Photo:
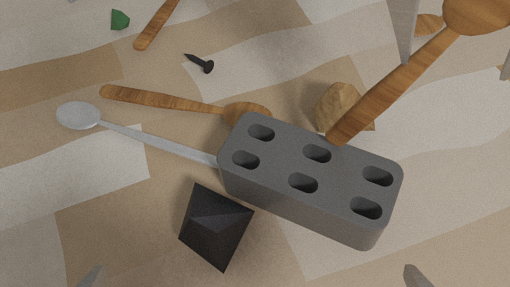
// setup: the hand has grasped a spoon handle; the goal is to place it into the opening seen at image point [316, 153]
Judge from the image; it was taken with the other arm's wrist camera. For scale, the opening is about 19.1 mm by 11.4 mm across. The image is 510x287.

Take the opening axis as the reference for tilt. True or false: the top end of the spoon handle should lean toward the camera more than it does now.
False
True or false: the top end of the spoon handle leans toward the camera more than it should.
True
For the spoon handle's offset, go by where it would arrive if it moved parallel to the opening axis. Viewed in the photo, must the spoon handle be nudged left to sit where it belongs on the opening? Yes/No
Yes
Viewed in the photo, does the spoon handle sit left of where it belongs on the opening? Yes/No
No
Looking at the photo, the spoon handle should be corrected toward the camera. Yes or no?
Yes
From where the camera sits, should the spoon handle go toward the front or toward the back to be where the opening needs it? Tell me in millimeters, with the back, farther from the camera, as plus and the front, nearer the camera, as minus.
-8.9 mm
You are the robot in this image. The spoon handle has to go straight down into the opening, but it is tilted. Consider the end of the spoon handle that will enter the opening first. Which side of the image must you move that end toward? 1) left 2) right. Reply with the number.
2
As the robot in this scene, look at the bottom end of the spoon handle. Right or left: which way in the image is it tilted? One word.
left
